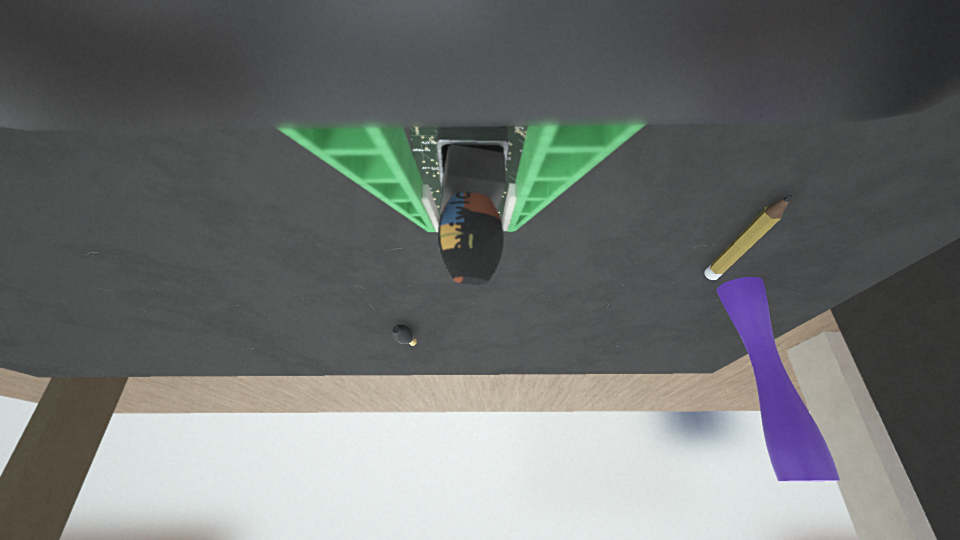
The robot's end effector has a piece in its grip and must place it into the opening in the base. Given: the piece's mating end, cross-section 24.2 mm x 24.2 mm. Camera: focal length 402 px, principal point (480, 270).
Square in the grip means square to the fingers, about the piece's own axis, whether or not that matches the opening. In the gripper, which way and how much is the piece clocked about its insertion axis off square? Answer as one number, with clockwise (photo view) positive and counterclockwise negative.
12°
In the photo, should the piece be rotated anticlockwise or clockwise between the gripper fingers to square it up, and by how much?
It should be rotated 12° anticlockwise between the fingers.
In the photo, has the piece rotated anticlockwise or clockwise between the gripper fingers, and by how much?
It has rotated 12° clockwise between the fingers.
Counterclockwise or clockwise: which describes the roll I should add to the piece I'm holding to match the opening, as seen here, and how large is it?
Counterclockwise, 11°.
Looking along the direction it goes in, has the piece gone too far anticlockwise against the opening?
No
